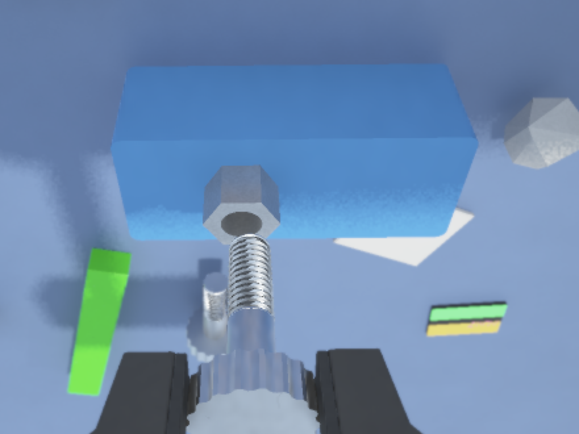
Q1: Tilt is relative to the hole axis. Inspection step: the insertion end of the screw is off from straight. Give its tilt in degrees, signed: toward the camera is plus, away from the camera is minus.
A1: -9°

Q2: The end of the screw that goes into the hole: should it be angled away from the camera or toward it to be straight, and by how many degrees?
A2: Toward the camera, 9°

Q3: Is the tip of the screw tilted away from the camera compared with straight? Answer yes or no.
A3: yes

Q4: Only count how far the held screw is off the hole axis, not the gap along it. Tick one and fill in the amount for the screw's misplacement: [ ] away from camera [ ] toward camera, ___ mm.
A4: Toward camera, 5.9 mm

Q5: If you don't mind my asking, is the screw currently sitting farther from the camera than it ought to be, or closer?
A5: closer

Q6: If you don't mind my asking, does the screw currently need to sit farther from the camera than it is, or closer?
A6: farther

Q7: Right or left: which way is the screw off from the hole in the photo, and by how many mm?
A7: Right, 2.0 mm
